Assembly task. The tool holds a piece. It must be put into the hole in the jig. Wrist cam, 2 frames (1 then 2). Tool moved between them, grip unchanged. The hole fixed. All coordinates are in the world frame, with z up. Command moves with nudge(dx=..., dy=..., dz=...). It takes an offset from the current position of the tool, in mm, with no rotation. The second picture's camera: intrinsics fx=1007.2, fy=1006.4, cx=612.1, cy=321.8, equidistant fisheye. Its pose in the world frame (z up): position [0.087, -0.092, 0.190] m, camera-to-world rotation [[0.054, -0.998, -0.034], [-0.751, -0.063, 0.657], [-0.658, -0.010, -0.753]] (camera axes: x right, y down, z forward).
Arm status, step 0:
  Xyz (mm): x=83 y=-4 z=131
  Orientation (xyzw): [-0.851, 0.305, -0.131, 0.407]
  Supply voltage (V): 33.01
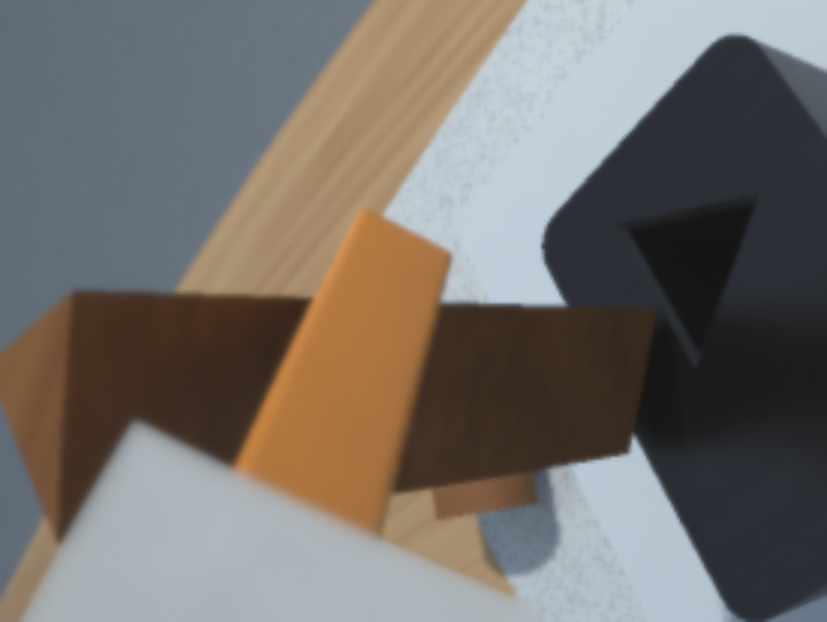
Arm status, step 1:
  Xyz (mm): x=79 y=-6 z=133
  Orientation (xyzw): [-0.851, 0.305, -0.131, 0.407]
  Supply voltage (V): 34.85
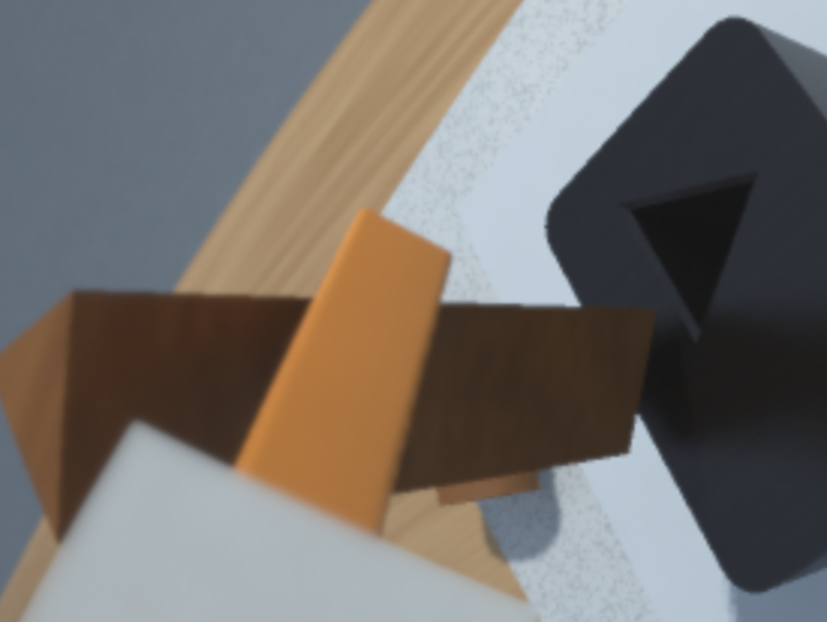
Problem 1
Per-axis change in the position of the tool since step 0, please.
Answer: x=-4 y=-2 z=2
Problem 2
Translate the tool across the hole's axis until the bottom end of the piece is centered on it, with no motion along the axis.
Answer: nudge(dx=19, dy=-9, dz=0)
